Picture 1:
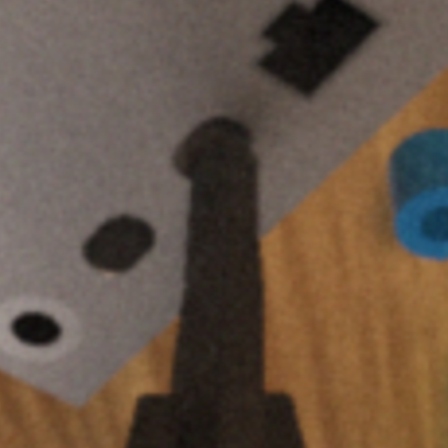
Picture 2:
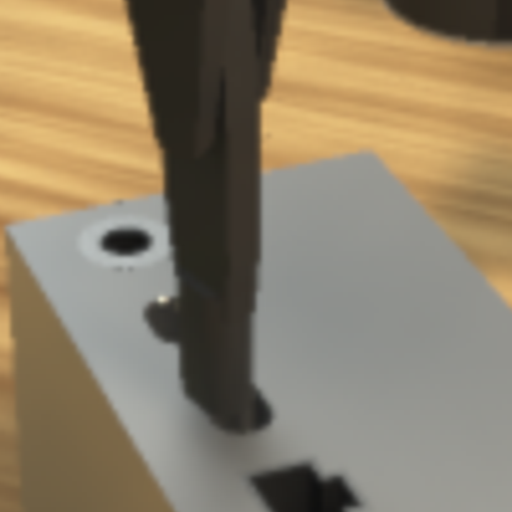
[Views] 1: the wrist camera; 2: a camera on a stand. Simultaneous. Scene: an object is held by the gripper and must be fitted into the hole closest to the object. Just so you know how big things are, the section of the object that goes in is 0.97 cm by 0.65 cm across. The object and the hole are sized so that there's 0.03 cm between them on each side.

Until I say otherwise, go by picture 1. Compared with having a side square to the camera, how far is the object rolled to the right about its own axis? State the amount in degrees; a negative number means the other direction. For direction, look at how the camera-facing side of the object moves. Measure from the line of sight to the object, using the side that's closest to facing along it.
23.7

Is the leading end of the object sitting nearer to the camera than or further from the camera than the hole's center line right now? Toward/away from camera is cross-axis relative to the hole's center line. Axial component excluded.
further

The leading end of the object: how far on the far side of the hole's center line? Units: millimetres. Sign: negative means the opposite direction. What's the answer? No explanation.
1.6

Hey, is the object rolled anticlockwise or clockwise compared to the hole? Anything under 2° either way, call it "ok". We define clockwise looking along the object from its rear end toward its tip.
anticlockwise

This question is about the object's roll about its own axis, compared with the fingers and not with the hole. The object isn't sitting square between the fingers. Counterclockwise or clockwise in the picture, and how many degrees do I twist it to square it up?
Counterclockwise, 25.8°

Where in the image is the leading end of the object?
(225, 172)

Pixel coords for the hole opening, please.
(212, 150)

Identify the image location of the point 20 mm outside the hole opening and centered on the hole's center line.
(210, 274)

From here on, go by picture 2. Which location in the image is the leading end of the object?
(217, 395)

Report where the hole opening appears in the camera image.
(236, 406)

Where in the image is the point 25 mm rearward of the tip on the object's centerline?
(211, 198)

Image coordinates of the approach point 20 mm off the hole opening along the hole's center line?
(235, 255)

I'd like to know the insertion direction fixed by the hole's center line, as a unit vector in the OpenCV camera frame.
[0.02, 0.87, 0.48]

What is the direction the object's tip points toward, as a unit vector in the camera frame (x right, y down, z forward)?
[0.04, 0.89, 0.45]

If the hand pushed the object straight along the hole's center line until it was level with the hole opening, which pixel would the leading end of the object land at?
(218, 408)

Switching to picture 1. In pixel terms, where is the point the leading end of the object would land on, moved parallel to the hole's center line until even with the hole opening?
(225, 161)

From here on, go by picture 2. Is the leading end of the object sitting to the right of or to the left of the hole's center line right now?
left

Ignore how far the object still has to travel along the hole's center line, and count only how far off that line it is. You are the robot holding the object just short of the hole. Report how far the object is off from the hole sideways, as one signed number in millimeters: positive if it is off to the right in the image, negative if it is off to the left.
-2.1 mm
